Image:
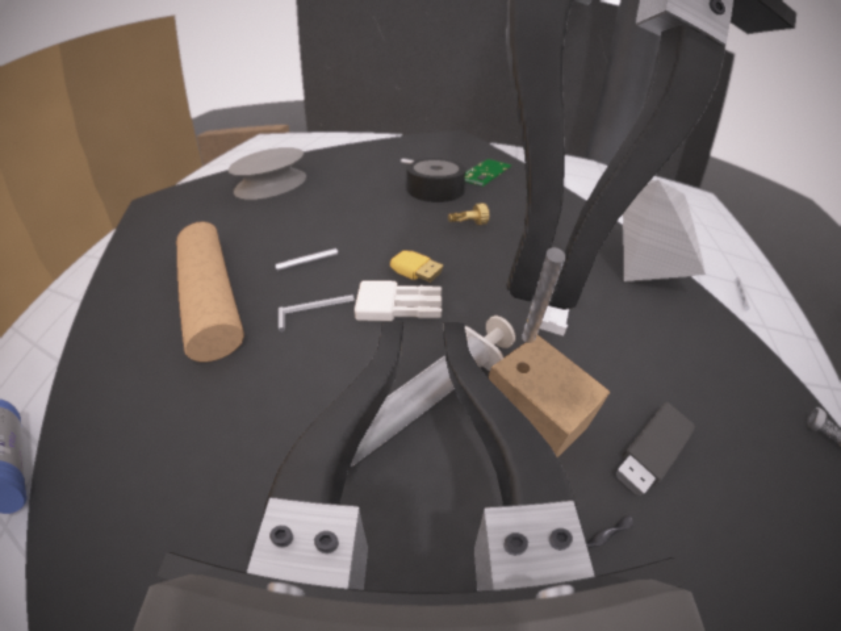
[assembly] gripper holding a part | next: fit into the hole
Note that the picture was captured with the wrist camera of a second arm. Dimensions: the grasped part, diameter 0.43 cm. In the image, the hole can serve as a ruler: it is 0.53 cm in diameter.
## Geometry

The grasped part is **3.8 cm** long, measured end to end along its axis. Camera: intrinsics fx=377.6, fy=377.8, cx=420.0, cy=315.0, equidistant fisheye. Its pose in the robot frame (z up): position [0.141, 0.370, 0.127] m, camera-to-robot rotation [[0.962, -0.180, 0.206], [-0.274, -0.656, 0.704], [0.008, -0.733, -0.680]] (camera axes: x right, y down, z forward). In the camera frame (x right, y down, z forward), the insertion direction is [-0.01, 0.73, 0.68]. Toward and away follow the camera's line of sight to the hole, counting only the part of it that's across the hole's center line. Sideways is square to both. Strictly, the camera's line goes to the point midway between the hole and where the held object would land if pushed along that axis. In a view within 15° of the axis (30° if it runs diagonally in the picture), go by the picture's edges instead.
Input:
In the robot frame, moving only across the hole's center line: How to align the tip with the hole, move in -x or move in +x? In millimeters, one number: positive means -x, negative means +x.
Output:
-5
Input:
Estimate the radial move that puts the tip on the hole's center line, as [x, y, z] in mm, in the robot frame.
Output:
[5.1, 4.2, 0.0]
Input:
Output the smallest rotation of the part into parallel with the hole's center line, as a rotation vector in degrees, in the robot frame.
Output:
[-13, 9, 0]
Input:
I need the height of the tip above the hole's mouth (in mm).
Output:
21
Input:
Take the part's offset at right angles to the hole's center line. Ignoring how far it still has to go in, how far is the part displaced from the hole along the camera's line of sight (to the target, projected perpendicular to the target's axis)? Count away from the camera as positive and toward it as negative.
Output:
-6 mm
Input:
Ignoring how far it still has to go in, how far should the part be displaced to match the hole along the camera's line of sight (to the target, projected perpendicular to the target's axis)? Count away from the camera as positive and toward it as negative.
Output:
+6 mm
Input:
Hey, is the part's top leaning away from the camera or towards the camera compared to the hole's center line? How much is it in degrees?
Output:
16.0 degrees towards
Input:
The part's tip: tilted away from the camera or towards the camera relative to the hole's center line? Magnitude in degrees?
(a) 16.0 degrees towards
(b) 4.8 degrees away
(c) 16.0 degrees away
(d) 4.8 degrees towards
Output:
c
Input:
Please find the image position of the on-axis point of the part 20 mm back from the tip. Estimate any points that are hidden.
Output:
(541, 300)
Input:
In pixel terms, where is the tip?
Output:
(528, 337)
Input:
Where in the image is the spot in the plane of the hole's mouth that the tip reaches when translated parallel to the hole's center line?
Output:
(515, 380)
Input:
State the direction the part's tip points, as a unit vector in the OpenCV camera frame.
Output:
[0.08, 0.53, 0.85]
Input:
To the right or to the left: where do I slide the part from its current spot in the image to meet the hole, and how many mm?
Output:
To the right, 1 mm
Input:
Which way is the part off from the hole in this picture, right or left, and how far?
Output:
Left, 1 mm
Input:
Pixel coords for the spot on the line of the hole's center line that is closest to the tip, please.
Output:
(536, 324)
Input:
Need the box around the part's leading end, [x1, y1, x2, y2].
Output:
[522, 330, 535, 343]
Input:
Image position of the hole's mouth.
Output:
(523, 367)
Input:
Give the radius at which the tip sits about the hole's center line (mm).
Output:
7
